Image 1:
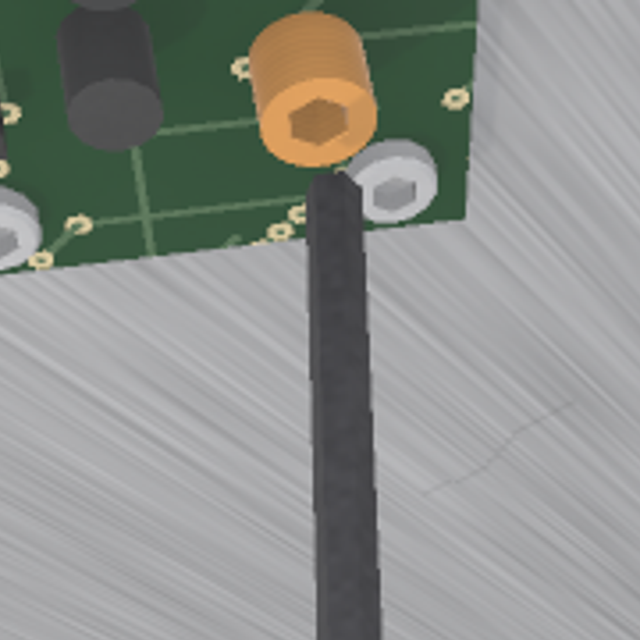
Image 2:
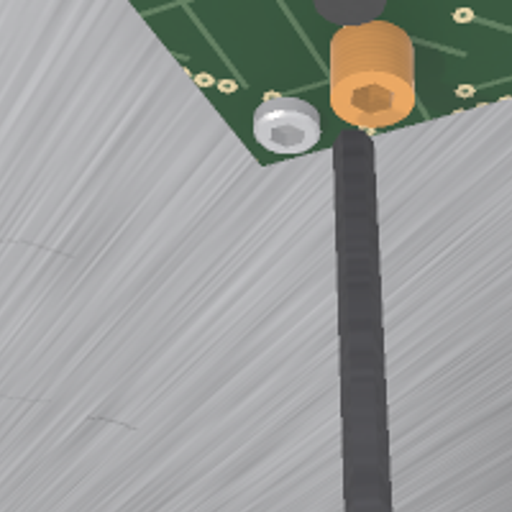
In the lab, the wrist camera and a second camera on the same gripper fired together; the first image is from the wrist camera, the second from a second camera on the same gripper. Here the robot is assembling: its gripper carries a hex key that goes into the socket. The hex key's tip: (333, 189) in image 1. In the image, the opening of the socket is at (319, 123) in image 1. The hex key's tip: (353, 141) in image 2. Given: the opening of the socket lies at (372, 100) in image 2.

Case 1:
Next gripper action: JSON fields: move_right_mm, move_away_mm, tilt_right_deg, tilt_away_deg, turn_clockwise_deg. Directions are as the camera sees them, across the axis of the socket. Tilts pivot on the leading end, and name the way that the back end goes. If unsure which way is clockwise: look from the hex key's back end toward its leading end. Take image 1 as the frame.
{"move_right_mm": -0.1, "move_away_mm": -2.0, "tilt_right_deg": 7, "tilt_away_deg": 5, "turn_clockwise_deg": -21}
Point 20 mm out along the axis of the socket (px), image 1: (373, 388)
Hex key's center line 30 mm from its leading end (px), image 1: (348, 590)
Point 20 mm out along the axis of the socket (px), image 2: (377, 302)
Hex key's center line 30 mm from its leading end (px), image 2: (364, 429)
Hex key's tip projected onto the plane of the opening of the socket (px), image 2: (352, 108)
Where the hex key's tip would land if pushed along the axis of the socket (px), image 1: (325, 146)

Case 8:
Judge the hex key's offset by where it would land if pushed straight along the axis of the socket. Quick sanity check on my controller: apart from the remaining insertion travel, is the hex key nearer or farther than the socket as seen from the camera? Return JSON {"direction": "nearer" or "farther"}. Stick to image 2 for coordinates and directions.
{"direction": "farther"}
